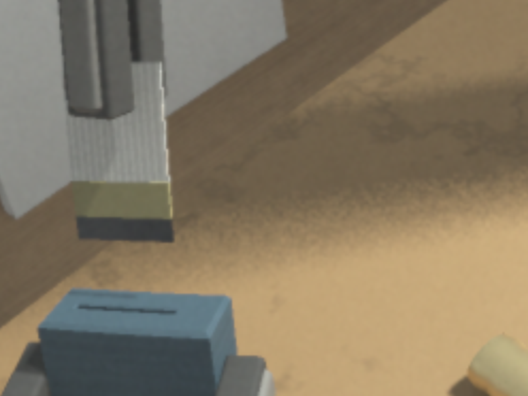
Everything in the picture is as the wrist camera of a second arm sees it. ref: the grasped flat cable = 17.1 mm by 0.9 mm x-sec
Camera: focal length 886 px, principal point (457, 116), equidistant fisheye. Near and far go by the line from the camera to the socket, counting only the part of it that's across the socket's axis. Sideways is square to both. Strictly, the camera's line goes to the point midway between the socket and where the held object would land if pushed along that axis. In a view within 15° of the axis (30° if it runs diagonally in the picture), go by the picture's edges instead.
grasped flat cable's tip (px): (125, 240)
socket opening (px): (124, 308)
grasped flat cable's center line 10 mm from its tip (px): (119, 181)
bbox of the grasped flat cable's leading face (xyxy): [78, 237, 175, 242]
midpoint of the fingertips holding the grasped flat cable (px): (118, 106)
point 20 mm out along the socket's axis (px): (108, 192)
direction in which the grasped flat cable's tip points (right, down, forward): [0.00, 0.98, 0.20]
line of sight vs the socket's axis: 64°
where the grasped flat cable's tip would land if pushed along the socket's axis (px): (133, 295)
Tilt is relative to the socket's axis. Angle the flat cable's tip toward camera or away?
away
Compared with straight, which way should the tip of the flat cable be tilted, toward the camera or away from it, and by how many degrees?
Away from the camera, 3°
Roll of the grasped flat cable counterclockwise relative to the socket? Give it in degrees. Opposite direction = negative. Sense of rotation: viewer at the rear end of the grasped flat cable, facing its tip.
0
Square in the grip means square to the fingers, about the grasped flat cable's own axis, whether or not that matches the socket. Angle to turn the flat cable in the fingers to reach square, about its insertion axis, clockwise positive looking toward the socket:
+16°
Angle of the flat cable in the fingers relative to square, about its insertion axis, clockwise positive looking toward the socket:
-16°
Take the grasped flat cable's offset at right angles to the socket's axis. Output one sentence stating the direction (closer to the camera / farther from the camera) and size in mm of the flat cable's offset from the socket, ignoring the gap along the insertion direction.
The flat cable is 4.7 mm farther from the camera.
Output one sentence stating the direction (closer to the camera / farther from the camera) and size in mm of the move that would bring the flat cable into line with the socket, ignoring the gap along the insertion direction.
Move it 4.7 mm closer to the camera.
